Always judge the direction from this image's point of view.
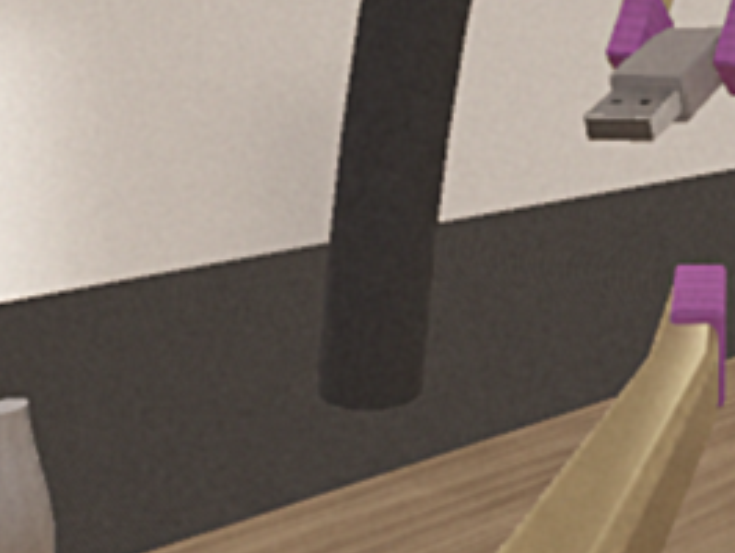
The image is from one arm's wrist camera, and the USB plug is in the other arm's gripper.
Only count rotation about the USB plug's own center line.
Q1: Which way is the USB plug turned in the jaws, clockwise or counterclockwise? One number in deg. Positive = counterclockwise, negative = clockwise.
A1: 5

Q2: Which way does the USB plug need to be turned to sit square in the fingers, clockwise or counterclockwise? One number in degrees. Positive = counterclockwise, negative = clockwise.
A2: -5
